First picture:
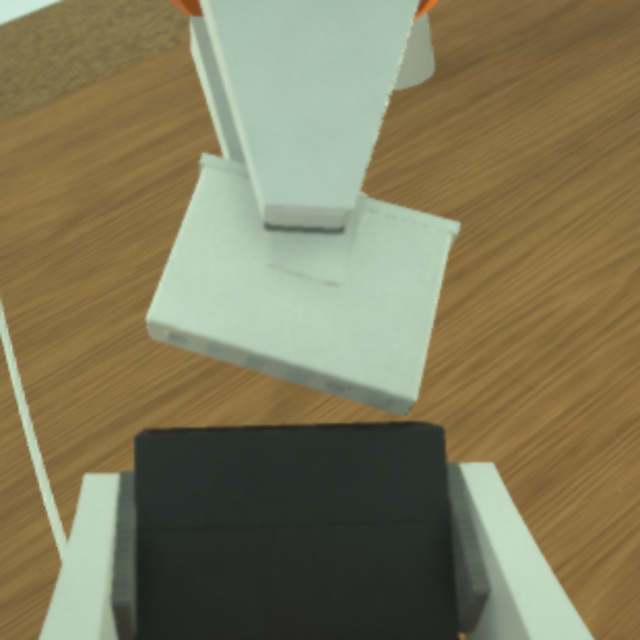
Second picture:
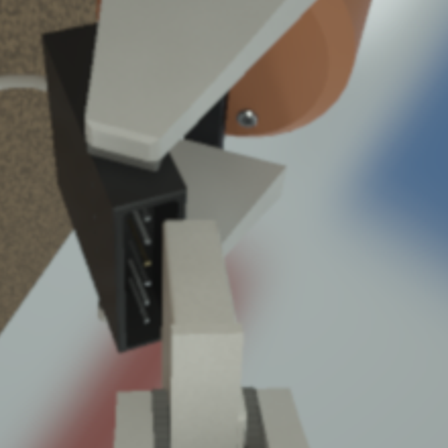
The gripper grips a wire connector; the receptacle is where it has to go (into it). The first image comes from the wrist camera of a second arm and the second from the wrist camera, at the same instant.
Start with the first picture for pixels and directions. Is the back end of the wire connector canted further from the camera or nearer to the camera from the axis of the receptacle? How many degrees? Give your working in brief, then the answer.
If it were straight, the wire connector would be seen about 90° from end-on
It's seen about 108° from end-on
Its back end leans 108 - 90 = 18° further from the camera, so its leading end points nearer to the camera
=> Further, 18°

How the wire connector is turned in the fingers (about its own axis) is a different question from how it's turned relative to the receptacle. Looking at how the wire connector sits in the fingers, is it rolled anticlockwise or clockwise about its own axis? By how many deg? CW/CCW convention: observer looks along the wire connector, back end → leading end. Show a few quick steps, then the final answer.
Across its leading end, its midline runs from [147, 329] to [411, 409]
Square in the fingers, that would run from [147, 329] to [411, 409]
So it's rolled about 0°
=> 0°

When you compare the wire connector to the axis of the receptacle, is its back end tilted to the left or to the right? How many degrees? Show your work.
Leading end at [276, 368]
20 mm back along its center line: [312, 247]
If it were straight, that would be at [271, 229]
The difference has a component of 41.0 px to the right
At about 6.7 px/mm, that's 41.0 / 6.7 = 6.1 mm
Its back end leans asin(6.1 / 20) = 18° that way, so its leading end points to the left
=> Right, 18°

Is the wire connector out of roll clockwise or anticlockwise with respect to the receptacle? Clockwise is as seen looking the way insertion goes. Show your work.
Across its leading end, its midline runs from [147, 329] to [411, 409]
Matched to the receptacle, that would run from [146, 326] to [409, 411]
So it's rolled about 3° clockwise
=> Clockwise

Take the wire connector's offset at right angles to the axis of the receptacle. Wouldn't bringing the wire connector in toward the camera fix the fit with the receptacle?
No

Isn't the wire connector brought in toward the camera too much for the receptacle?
Yes
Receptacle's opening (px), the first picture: [286, 427]
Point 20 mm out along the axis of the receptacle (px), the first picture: [280, 288]
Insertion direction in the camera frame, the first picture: [0.03, 0.98, -0.19]
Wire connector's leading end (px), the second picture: [187, 318]
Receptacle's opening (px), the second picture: [150, 280]
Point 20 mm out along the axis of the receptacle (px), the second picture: [192, 382]
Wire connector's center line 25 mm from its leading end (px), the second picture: [201, 432]
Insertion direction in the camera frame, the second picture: [-0.32, -0.68, 0.66]
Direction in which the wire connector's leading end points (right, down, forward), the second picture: [-0.03, -0.45, 0.89]
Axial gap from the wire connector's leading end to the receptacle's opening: 8.3 mm
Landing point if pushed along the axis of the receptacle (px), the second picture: [170, 279]
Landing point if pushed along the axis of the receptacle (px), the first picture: [278, 429]

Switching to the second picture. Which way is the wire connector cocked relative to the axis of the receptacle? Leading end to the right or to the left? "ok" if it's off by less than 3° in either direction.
Right

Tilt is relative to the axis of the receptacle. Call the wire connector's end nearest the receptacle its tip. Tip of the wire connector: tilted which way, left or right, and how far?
11° to the right

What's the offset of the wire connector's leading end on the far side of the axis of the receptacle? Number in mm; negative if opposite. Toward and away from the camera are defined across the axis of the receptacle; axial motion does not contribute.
2.3

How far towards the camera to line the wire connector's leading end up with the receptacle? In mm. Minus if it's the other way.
2.3
